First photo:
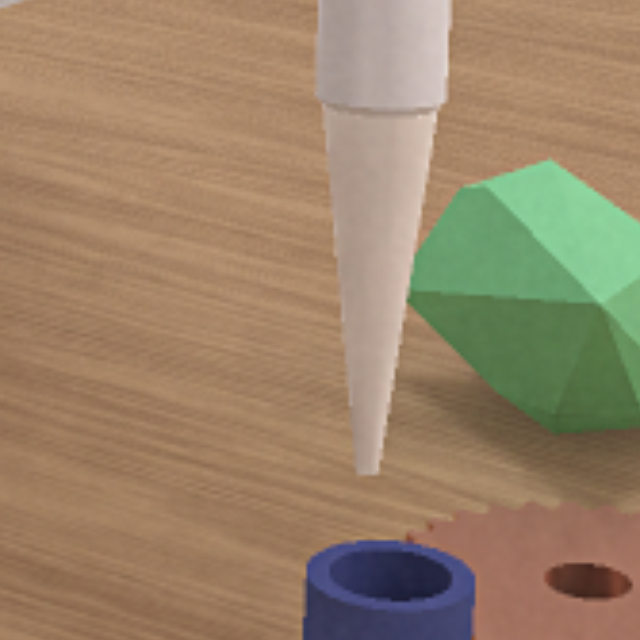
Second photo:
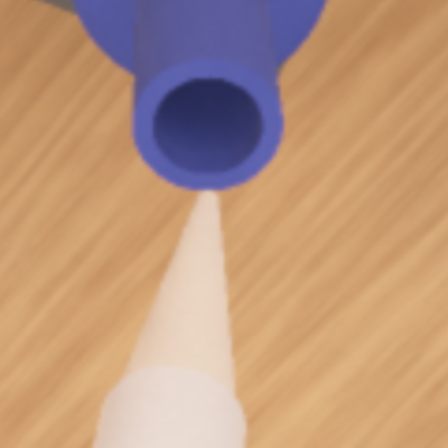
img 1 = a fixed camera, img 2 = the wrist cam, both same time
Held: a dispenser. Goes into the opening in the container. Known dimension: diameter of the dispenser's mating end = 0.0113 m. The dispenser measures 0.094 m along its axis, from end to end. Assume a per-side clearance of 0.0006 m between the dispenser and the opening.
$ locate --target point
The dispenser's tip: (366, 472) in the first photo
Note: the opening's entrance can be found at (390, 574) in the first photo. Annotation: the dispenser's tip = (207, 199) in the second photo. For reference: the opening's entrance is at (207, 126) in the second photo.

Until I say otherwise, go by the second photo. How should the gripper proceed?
Swing the dispenser's back end 6 degrees to the right, pivoting on its tip. Shift the dispenser 2.9 mm toward the viewer. Then guide it straight in.
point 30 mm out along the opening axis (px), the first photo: (406, 296)
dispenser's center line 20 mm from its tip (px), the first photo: (374, 278)
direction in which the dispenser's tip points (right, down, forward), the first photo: [-0.01, 0.99, 0.17]
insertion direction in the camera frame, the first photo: [-0.02, 0.96, 0.27]
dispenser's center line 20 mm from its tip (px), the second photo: (191, 305)
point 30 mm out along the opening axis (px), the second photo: (215, 274)
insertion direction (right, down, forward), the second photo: [0.03, -0.49, 0.87]
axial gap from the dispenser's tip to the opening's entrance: 11.1 mm
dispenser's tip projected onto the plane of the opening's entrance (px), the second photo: (205, 149)
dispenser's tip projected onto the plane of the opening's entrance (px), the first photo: (361, 573)
